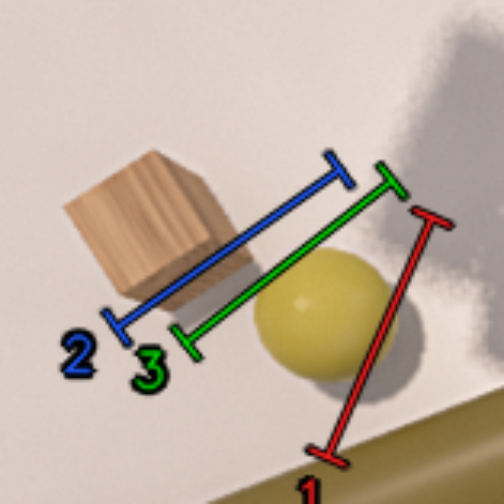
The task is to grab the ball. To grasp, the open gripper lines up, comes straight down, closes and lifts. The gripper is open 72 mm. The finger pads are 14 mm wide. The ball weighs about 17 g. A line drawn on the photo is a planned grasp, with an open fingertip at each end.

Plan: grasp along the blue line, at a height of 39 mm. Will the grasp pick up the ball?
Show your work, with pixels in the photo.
Open fingertips: (116, 327) and (339, 170)
Way in: clear.
Between the pads: nothing. They close 10 mm short of it.
Answer: No
